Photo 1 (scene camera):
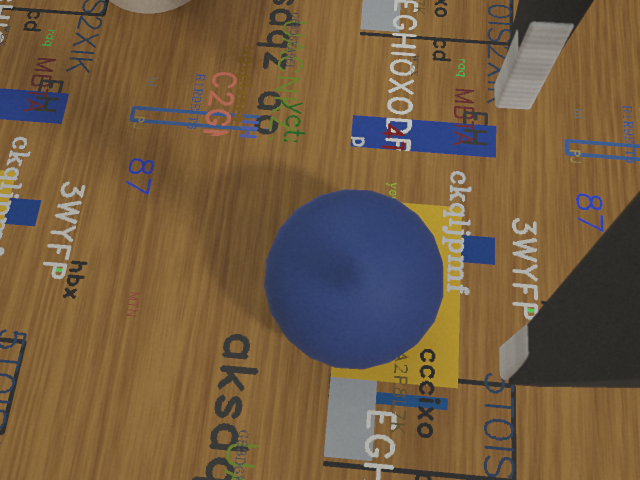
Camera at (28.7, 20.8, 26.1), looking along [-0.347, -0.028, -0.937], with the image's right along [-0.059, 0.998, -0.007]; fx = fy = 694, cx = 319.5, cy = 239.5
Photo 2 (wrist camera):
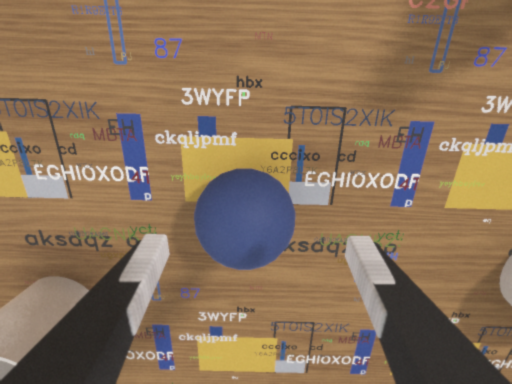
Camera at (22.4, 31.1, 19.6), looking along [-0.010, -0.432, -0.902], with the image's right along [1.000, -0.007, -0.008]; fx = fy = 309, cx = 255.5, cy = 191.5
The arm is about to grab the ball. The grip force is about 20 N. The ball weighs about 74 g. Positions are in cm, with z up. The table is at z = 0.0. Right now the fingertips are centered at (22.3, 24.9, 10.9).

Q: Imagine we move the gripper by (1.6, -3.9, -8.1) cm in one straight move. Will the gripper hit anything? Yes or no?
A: Yes
